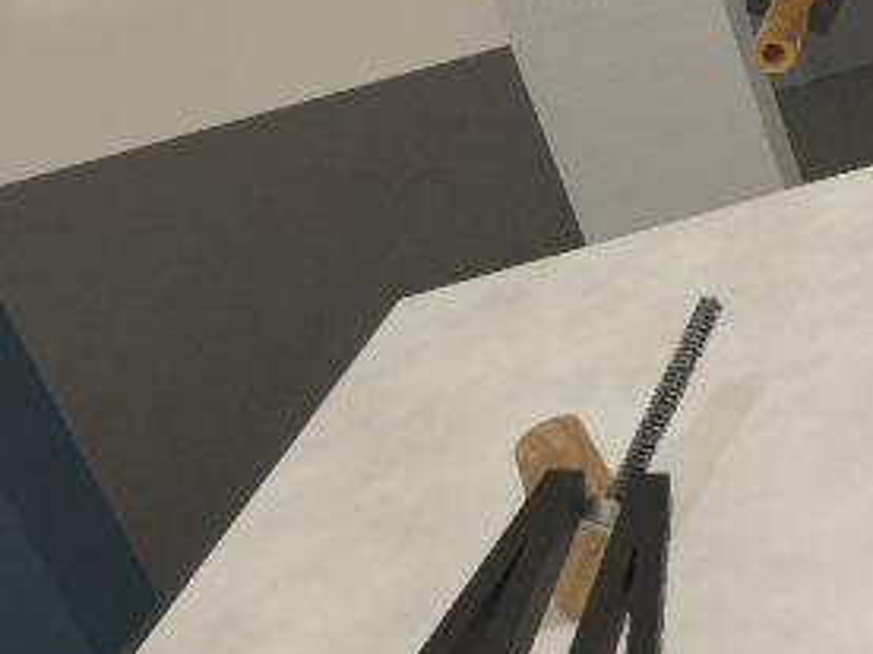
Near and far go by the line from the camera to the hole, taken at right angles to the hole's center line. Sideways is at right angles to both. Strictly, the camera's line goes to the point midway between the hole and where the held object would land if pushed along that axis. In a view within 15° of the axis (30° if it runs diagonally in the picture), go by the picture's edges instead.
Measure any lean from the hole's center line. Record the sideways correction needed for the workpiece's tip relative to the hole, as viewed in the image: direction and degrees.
Left, 6°

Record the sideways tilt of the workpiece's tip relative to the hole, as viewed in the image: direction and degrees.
Right, 6°

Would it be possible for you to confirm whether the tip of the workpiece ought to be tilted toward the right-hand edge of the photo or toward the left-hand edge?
It ought to be tilted toward the left-hand edge.

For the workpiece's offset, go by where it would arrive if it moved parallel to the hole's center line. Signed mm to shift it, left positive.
3.0 mm

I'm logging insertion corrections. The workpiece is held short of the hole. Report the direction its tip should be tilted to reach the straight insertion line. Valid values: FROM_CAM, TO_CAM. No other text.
FROM_CAM
